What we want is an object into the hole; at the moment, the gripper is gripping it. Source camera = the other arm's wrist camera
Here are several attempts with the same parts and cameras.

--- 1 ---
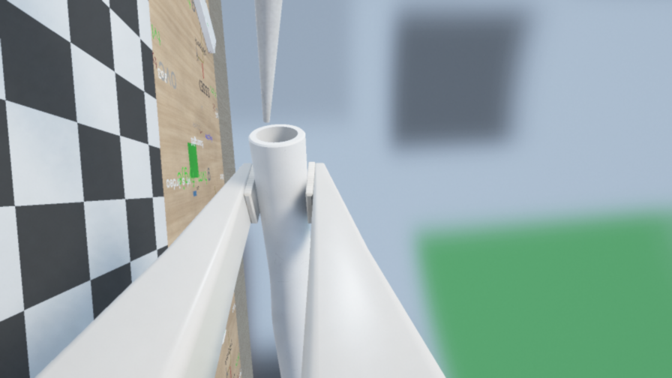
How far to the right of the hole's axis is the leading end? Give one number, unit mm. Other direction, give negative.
-2.4
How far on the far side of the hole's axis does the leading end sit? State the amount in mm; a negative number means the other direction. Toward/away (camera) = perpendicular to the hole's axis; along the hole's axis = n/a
4.9
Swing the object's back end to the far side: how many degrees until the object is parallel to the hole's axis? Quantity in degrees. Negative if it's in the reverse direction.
7
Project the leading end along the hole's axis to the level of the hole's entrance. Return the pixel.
[267, 127]

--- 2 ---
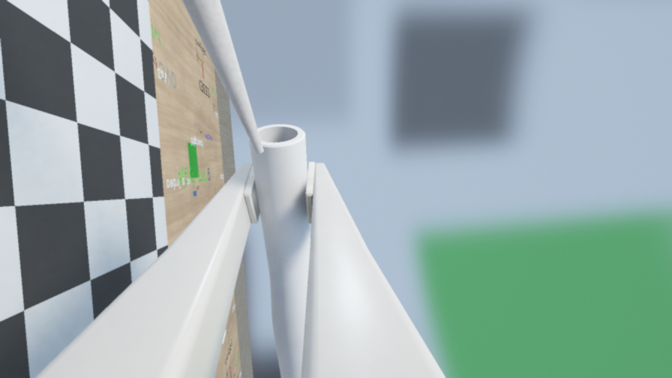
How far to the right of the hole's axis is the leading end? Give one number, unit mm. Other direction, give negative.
-4.6
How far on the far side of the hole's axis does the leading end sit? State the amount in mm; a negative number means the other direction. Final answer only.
-12.7
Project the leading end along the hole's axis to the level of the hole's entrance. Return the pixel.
[260, 156]

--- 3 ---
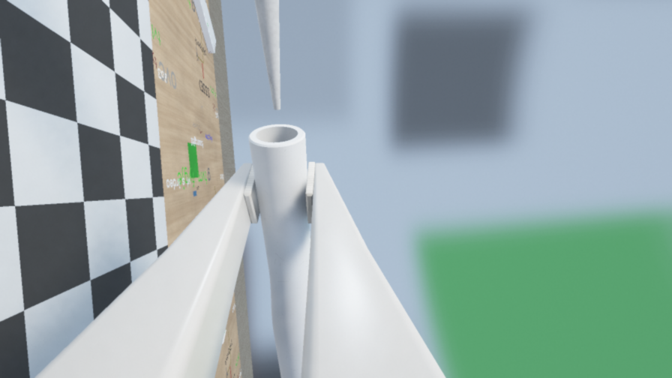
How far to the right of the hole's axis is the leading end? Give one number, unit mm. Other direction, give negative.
0.7
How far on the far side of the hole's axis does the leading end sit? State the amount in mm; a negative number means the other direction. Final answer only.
3.5
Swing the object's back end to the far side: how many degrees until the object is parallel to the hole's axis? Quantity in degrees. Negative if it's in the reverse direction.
0
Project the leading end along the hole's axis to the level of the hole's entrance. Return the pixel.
[279, 128]

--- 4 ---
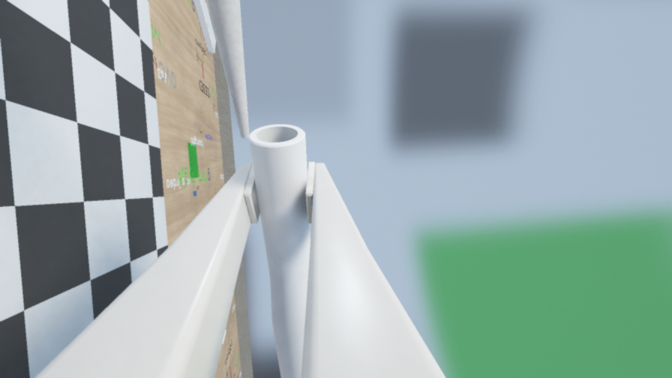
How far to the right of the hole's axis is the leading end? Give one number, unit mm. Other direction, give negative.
-7.3
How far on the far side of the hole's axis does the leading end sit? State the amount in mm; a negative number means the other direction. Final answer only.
-15.4
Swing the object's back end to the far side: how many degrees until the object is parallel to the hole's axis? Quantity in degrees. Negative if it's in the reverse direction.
0
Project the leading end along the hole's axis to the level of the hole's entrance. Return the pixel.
[249, 163]
